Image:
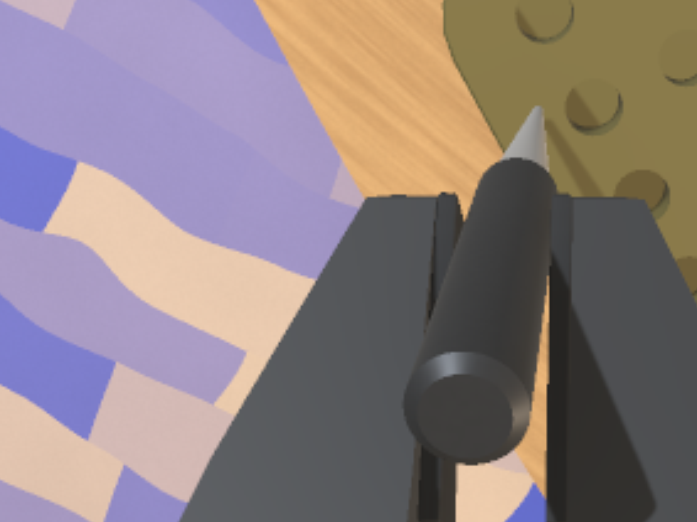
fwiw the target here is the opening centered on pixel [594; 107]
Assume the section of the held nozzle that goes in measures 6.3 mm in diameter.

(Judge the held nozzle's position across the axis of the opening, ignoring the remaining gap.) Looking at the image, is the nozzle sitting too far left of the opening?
Yes
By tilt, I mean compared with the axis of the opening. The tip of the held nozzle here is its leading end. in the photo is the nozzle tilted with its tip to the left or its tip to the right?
right
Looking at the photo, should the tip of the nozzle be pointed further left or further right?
It should be pointed further left.
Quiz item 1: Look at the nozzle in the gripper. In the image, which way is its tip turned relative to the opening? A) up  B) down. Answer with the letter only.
A
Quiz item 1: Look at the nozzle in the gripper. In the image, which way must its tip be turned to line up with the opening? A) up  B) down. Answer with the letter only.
B
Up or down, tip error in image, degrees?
Up 3°
